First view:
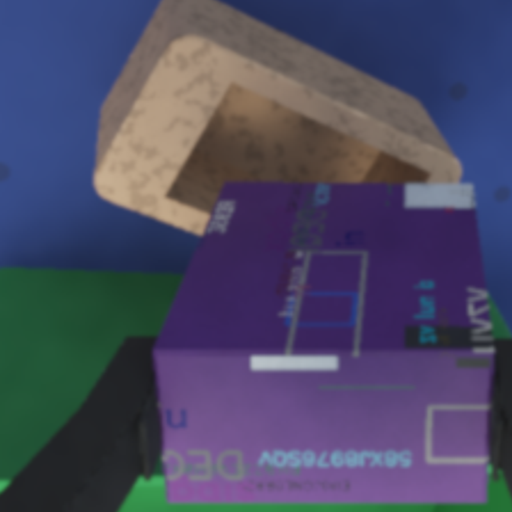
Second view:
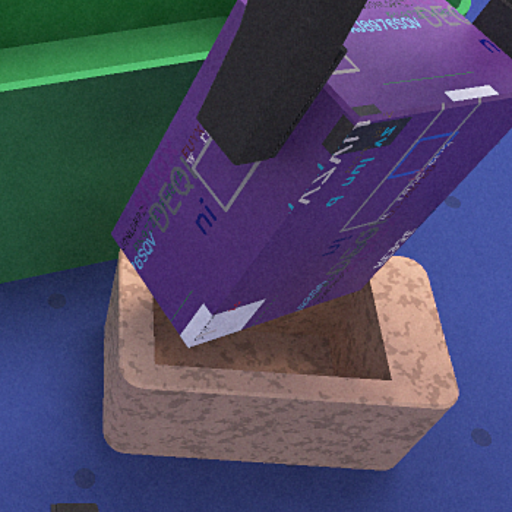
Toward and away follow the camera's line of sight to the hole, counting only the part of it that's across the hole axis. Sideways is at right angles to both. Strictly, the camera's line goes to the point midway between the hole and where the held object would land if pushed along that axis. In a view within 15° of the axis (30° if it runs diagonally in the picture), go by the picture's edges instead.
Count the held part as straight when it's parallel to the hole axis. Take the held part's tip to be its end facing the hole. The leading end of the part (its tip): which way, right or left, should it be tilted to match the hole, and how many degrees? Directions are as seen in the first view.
Left, 14°
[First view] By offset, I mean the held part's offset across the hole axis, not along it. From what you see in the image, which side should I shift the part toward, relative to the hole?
The left
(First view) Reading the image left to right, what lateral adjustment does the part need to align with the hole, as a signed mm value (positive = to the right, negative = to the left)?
-6 mm
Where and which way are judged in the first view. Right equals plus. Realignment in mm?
-6 mm
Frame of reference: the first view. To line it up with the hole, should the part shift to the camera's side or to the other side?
the camera's side
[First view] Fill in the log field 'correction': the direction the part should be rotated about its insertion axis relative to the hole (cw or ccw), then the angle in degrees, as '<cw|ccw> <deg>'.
cw 31
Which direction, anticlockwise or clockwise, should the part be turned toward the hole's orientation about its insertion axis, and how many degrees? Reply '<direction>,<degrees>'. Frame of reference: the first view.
clockwise,31
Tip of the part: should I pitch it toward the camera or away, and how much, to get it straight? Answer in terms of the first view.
Toward, 7°
